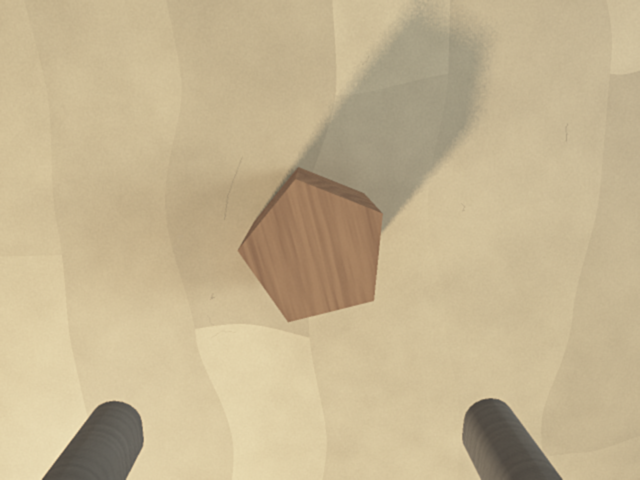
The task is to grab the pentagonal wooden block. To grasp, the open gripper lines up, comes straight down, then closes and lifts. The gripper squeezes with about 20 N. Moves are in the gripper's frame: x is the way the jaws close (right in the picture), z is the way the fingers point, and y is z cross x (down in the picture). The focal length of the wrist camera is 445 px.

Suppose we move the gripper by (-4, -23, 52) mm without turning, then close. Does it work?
Yes
